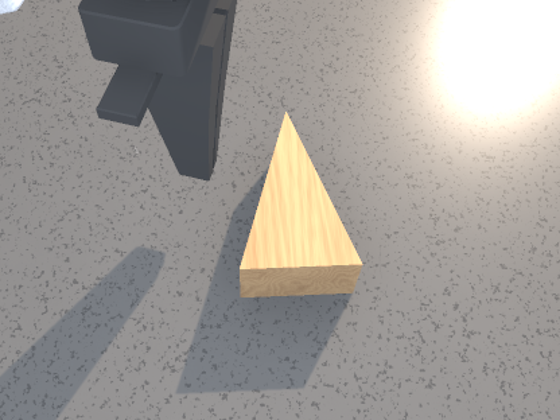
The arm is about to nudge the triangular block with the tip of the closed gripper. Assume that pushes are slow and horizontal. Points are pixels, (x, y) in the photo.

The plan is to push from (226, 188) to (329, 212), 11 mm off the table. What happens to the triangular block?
It slides, and turns clockwise by about 50° (seen from above).
